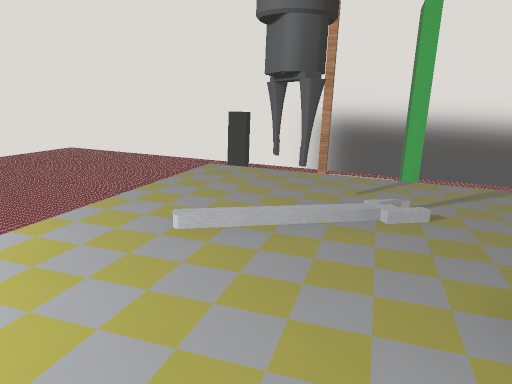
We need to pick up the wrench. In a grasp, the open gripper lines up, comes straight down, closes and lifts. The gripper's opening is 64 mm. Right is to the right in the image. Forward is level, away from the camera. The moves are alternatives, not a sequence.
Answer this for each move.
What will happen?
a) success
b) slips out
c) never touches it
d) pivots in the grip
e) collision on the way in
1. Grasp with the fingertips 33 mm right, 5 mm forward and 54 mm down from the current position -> a
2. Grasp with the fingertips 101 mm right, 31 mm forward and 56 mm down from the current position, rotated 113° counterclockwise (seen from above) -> e
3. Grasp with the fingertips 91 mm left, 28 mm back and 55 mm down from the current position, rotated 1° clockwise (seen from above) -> d
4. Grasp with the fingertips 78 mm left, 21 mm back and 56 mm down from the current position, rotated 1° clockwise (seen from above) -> d
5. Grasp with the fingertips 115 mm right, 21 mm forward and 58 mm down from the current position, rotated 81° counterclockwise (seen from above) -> e
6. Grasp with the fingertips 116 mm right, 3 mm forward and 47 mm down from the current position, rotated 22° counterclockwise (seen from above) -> c
